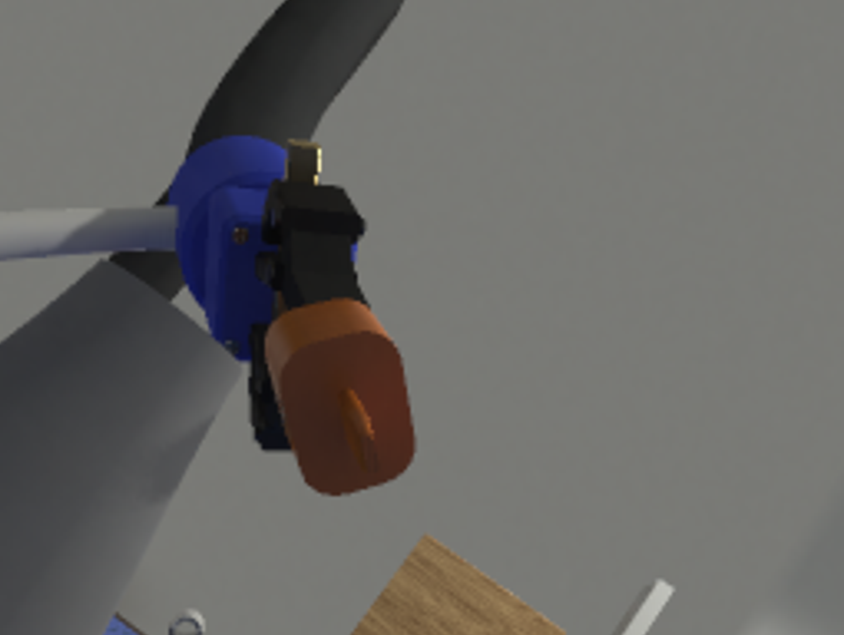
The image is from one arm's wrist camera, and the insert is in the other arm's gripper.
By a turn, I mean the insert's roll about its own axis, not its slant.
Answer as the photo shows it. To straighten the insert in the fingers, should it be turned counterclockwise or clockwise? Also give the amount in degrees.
clockwise, 18°
